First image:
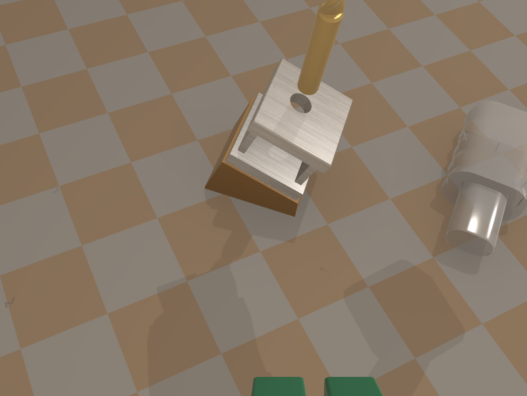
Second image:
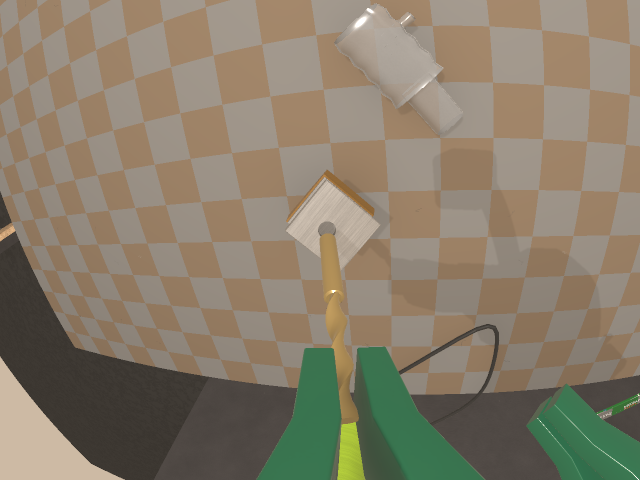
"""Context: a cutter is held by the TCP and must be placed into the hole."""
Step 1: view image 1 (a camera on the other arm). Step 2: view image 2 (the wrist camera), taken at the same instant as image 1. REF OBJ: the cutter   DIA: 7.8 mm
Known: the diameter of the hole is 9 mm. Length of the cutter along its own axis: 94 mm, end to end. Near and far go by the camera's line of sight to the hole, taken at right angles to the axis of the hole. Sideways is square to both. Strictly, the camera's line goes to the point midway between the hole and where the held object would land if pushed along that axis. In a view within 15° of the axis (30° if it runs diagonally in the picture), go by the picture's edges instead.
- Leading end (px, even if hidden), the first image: [307, 86]
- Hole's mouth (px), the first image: [300, 103]
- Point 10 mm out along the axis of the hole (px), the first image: [313, 87]
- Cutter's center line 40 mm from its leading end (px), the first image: [330, 14]
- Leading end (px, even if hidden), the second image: [327, 239]
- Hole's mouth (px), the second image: [327, 230]
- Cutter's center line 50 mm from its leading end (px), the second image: [335, 313]
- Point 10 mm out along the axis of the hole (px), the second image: [328, 234]
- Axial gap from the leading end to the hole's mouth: 10.3 mm
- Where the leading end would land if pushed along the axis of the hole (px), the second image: [326, 234]
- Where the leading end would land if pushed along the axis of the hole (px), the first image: [295, 102]

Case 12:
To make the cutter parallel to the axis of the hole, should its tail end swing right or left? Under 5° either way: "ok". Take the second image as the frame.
ok

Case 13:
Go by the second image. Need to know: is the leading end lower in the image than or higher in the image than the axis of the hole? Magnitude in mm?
Lower, 2.4 mm

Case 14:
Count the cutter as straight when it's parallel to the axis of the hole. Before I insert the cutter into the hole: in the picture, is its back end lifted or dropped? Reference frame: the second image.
Dropped

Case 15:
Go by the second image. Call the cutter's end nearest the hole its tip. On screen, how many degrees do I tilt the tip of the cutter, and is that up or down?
19°, down
